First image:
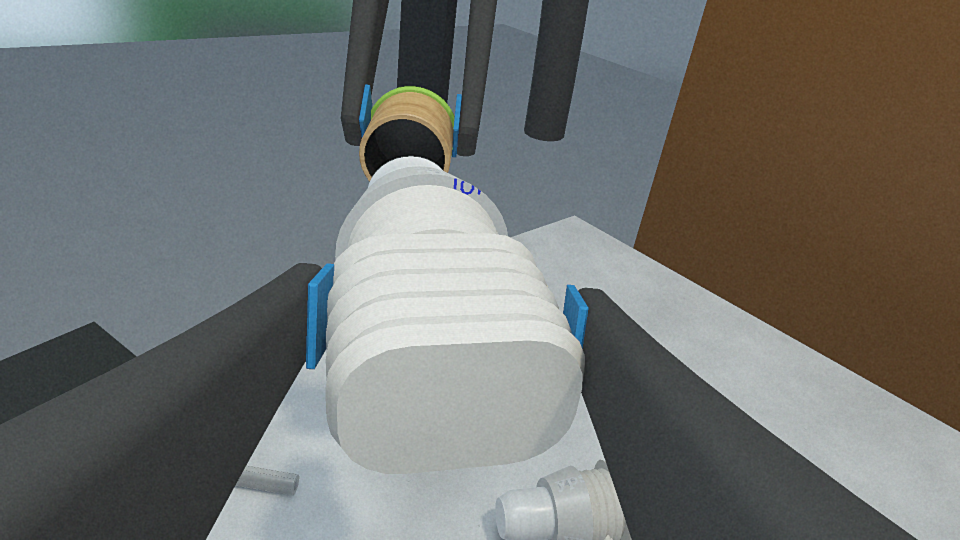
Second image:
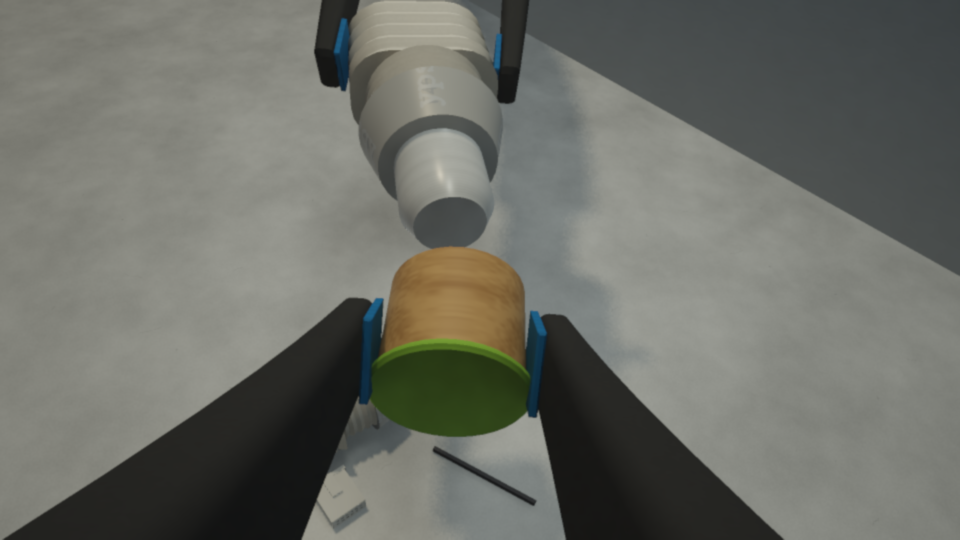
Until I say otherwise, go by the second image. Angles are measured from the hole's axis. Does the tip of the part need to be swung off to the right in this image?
No.

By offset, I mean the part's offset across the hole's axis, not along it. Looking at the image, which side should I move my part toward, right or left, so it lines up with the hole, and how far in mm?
Right, 3.3 mm

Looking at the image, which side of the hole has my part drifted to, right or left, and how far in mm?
Left, 3.3 mm
